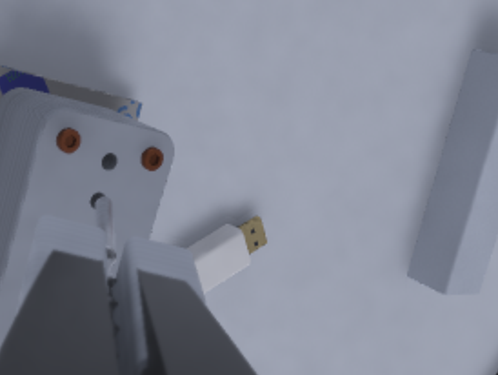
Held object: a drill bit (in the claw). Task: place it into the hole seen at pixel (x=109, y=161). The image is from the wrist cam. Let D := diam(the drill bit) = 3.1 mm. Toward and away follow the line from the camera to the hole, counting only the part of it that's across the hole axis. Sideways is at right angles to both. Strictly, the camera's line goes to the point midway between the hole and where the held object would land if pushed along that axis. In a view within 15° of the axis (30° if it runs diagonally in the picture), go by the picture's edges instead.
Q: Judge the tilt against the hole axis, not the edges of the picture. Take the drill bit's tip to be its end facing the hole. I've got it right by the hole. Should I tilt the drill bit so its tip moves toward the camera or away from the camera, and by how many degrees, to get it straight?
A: Tip toward the camera, 25°
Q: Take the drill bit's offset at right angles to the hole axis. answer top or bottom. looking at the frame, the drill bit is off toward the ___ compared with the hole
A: bottom
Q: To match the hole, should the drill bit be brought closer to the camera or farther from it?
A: Farther
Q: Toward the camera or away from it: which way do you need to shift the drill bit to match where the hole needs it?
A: Away
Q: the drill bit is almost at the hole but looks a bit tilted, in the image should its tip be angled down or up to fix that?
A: its tip should be angled down.
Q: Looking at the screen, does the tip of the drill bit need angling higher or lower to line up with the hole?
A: Lower
